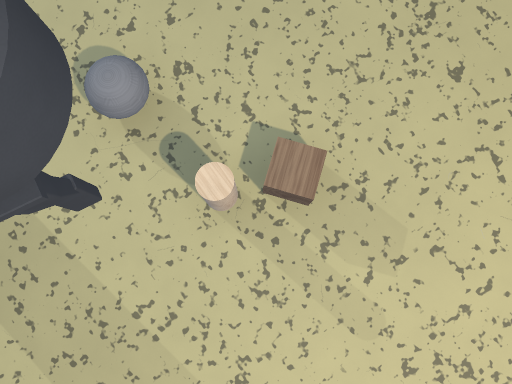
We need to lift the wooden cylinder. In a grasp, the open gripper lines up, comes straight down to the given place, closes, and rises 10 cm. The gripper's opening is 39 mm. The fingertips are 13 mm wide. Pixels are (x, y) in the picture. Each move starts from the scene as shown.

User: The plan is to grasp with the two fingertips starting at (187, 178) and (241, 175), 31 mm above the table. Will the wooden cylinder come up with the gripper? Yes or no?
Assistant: Yes

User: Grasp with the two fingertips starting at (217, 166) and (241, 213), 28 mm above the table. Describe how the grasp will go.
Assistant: It's held firmly, and lifts cleanly.

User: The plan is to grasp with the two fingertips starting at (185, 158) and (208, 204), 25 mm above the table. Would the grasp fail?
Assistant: Yes

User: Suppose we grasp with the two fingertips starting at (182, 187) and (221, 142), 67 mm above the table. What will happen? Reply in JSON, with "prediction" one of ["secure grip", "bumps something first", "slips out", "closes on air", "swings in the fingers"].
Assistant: {"prediction": "closes on air"}

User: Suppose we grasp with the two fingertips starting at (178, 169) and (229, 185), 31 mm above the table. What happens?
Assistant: A finger hits the wooden cylinder on the way in.

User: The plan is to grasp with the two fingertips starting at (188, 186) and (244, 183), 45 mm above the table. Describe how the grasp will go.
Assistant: It's held firmly, and lifts cleanly.

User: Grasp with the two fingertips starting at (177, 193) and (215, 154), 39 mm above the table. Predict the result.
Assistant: A finger catches its edge, and pushes it aside.

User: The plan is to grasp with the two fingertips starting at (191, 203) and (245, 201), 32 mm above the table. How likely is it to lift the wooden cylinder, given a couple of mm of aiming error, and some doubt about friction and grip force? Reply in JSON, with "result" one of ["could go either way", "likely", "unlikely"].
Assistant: {"result": "could go either way"}
